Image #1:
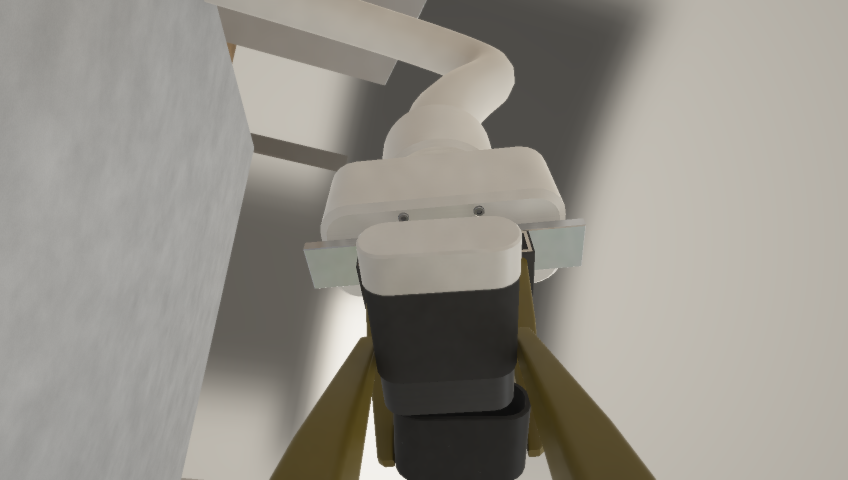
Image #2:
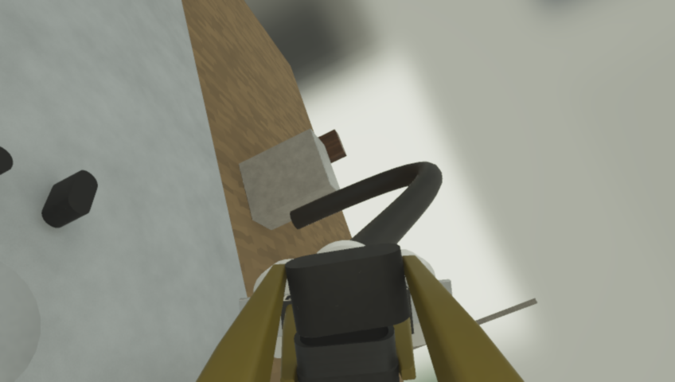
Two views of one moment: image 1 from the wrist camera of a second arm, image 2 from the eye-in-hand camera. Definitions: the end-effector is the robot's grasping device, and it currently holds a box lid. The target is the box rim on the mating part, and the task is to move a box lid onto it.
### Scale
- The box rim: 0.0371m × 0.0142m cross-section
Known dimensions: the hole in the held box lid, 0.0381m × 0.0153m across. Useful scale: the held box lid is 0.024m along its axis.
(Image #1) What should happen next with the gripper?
Tilt the box lid's back end 4° right and 9° farther from the camera, pivoting on its leading end. Move the box lid 3.7 mm left and 3.4 mm closer to the camera. Then guide it straight on.
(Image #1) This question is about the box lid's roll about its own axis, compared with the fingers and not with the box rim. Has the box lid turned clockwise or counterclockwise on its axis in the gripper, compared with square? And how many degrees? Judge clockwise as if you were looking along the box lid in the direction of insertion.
0°
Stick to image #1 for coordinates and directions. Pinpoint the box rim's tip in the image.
(448, 392)
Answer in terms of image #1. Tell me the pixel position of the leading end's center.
(461, 398)
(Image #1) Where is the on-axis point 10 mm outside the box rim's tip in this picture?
(450, 416)
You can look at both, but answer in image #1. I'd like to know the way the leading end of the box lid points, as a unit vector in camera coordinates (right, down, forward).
[0.00, -0.92, -0.39]
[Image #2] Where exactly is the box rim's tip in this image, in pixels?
(344, 332)
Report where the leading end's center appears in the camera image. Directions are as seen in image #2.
(353, 321)
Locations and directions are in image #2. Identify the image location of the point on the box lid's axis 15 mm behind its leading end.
(346, 280)
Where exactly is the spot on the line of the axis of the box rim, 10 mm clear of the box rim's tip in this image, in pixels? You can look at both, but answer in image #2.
(341, 308)
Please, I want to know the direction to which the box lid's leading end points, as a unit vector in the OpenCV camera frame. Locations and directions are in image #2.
[0.16, 0.98, 0.08]
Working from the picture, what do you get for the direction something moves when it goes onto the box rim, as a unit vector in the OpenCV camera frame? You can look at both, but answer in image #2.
[0.09, 0.97, 0.23]
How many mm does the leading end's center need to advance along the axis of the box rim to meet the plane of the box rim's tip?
6.4 mm
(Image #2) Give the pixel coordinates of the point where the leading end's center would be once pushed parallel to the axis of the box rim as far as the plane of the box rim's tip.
(354, 337)
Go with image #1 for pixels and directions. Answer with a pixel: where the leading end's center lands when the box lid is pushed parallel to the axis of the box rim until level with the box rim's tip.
(460, 383)
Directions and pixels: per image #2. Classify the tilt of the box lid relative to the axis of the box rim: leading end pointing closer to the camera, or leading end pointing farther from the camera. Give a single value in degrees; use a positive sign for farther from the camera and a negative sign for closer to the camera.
-9
